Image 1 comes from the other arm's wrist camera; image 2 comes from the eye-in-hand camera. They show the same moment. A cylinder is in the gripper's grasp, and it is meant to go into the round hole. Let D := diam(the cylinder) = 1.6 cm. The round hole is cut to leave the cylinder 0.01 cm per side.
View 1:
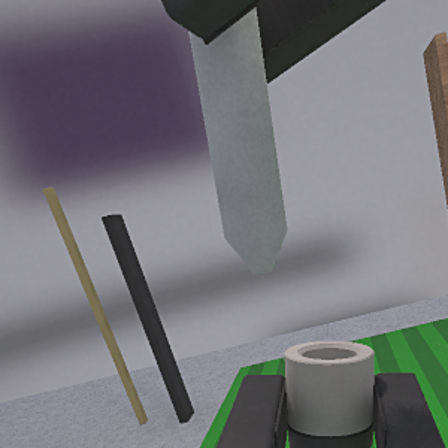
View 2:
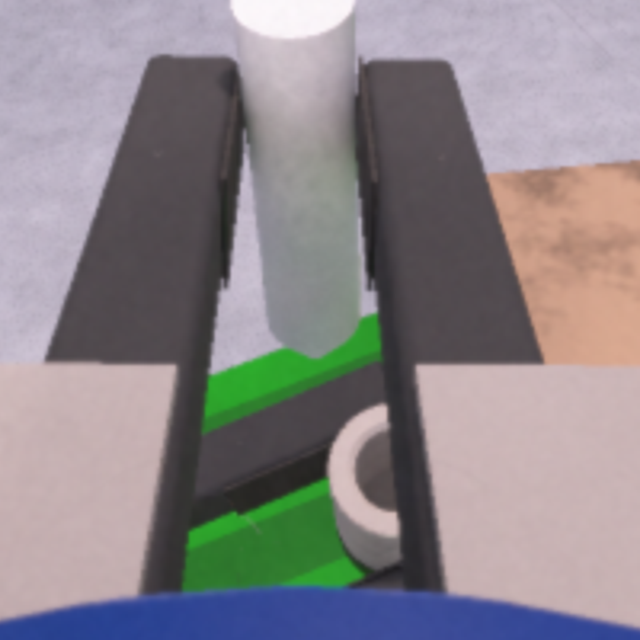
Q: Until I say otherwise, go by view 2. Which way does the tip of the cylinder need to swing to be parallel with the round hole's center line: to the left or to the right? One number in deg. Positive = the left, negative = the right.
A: -3

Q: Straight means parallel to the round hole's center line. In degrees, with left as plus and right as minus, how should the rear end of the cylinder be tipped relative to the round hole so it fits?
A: +3°

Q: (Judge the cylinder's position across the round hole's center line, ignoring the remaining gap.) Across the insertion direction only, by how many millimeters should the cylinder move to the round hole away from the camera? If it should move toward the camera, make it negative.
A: -14.1 mm

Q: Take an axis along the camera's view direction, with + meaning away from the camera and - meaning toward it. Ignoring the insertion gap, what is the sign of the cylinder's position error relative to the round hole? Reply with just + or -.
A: +

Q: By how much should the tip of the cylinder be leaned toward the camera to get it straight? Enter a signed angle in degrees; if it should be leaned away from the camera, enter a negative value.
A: -7°

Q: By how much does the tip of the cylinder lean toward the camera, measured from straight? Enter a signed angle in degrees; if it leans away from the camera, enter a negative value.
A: 7°
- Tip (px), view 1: (262, 272)
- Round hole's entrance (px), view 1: (329, 351)
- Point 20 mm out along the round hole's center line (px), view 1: (328, 280)
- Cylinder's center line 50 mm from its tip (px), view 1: (227, 54)
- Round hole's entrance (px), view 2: (397, 467)
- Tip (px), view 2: (315, 347)
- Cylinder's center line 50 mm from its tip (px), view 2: (302, 146)
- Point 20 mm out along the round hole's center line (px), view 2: (395, 421)
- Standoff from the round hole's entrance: 23.1 mm
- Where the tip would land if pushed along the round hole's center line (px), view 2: (324, 404)
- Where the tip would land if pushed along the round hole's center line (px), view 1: (267, 359)

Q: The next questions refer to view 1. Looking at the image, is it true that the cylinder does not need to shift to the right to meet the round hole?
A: No

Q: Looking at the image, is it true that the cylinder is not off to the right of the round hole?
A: Yes
